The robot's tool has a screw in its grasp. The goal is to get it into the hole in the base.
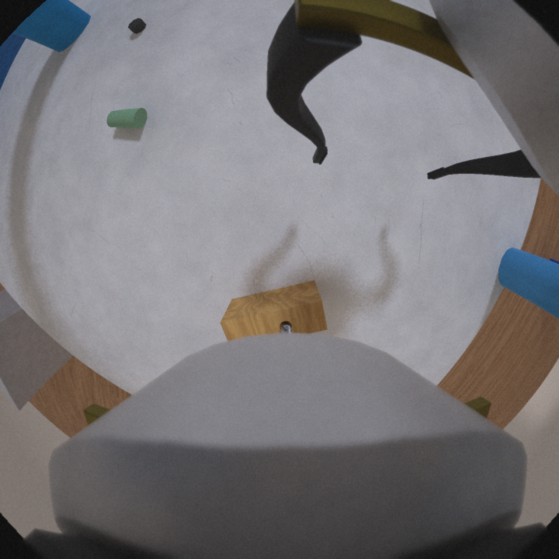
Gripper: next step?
It's lined up and straight, so push it straight in.
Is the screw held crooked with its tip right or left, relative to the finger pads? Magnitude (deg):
Can't tell exactly from this view: somewhere between 40.0° left and 19.0° right. I'd look again from closer, or from another side.
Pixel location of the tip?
(286, 329)
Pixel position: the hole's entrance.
(285, 326)
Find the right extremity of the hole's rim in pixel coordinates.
(292, 326)
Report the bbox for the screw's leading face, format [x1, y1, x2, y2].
[280, 324, 291, 333]
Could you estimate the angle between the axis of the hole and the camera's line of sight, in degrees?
31.0°
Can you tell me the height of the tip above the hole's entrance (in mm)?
5 mm
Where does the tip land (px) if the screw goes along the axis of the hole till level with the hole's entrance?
(286, 325)
